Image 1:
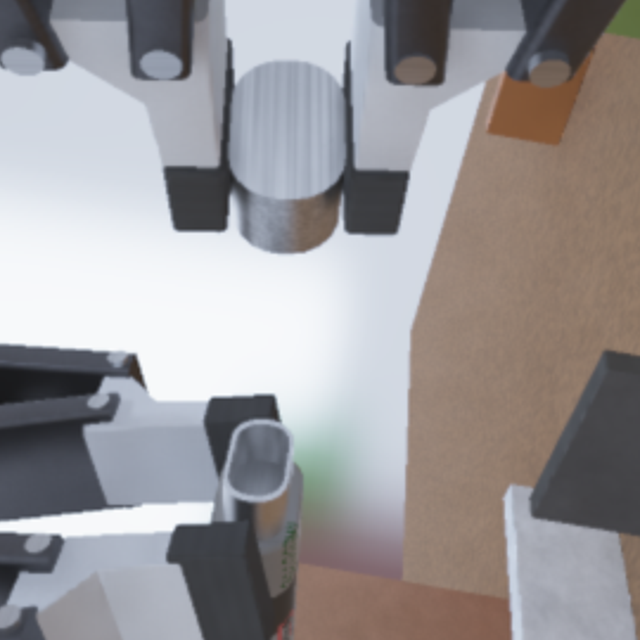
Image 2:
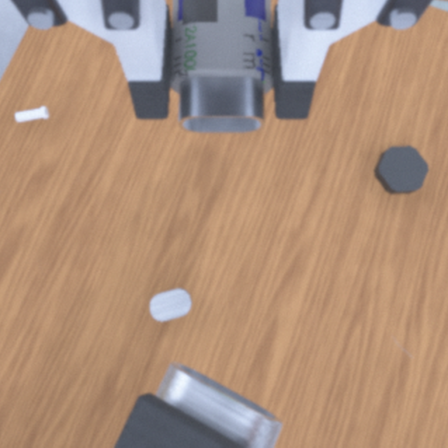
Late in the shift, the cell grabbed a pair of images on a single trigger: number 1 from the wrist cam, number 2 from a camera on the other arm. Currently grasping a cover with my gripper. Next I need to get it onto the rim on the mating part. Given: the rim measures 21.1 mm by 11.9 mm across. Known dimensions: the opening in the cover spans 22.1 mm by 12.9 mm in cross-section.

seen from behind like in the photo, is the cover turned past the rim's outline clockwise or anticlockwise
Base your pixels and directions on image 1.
anticlockwise

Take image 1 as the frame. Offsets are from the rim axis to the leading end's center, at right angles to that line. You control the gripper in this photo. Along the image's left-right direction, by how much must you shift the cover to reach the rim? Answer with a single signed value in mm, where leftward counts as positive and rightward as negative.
+2.9 mm

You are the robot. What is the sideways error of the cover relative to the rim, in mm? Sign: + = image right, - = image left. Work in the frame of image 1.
+2.9 mm

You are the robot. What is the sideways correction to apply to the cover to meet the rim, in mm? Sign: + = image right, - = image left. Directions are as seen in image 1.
-2.9 mm

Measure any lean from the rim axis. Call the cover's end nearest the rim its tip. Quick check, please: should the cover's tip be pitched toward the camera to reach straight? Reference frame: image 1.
Yes

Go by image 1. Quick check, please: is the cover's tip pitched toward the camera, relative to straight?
No

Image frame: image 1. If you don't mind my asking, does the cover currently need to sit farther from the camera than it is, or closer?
closer

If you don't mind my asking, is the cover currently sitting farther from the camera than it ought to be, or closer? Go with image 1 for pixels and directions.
farther
